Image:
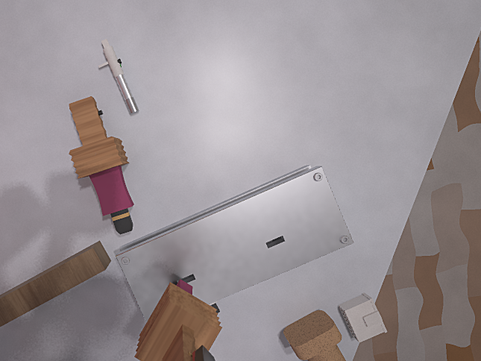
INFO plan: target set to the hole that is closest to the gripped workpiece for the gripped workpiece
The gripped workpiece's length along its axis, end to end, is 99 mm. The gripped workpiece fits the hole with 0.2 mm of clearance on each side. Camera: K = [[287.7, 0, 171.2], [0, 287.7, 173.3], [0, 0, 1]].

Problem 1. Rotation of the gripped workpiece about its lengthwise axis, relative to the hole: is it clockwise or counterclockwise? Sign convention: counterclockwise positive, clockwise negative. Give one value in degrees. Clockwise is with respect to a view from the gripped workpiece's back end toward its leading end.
36
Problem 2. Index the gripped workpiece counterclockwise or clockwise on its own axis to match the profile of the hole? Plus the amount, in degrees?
36° clockwise
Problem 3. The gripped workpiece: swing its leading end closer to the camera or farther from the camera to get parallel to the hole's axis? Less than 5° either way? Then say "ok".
ok
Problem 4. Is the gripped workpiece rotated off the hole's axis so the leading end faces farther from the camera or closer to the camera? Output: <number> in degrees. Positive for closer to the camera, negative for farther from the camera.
-4
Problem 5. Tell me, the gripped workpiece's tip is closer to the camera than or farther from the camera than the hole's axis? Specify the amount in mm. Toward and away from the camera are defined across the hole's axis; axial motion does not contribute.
3.5 mm farther
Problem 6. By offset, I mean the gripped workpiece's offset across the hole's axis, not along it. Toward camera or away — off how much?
3.5 mm away from the camera.
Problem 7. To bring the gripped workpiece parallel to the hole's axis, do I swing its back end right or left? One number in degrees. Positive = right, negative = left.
0
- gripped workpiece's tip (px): (177, 287)
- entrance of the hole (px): (186, 280)
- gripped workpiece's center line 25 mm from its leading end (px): (177, 303)
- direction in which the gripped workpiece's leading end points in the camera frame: [0.01, 0.01, 1.00]
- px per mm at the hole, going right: 1.4
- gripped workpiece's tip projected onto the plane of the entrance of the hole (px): (177, 285)
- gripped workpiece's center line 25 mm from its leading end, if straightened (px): (177, 306)
